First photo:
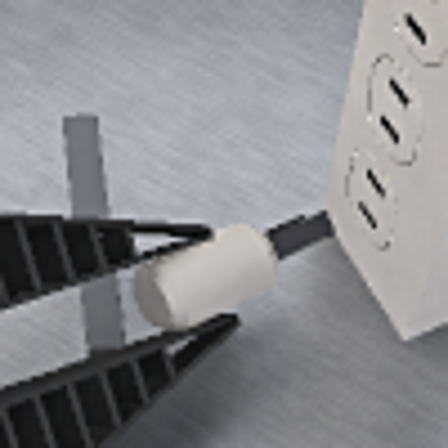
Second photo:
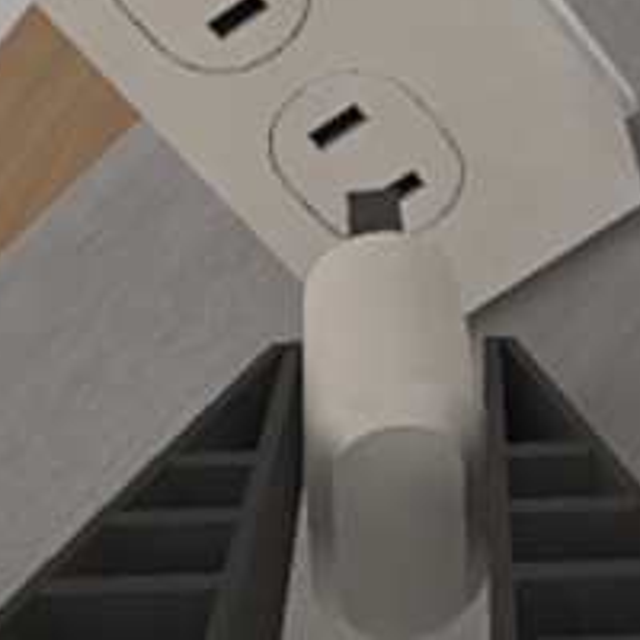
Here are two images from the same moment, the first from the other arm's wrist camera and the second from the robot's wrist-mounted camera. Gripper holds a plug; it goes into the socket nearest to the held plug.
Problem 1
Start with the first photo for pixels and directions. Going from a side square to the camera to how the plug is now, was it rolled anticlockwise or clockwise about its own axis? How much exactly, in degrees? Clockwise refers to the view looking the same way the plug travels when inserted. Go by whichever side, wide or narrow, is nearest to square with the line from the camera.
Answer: Unclear from this view: probably between 21.0 degrees clockwise and 15.0 degrees anticlockwise. A closer look or another angle would help.
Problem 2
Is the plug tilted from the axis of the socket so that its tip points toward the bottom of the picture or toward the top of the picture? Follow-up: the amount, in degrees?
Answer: 4.6 degrees up
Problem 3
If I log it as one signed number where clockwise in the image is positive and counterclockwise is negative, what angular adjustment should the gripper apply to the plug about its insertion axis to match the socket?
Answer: -35.1°
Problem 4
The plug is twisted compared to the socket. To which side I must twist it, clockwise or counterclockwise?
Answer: Counterclockwise
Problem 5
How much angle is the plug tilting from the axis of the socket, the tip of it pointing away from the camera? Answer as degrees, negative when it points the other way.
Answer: 2.5
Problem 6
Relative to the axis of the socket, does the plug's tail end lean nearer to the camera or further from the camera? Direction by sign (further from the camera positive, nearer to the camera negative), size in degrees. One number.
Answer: -2.5
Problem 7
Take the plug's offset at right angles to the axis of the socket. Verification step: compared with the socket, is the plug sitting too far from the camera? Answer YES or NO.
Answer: YES
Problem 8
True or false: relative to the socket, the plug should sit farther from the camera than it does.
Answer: False
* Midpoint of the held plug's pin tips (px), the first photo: [319, 223]
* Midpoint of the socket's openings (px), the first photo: [371, 199]
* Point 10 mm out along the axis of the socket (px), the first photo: [336, 212]
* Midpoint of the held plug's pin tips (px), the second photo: [374, 238]
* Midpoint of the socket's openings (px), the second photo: [367, 160]
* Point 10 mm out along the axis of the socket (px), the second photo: [364, 204]
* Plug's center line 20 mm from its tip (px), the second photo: [383, 342]
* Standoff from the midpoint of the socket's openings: 0.015 m
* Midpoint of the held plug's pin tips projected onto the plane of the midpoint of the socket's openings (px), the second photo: [376, 171]
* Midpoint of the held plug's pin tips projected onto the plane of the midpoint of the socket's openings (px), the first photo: [370, 204]
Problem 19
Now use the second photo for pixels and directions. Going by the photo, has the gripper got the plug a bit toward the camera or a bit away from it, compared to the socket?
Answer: A bit away from the camera, 2 mm.
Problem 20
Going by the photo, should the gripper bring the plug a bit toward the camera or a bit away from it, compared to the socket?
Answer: A bit toward the camera, 2 mm.
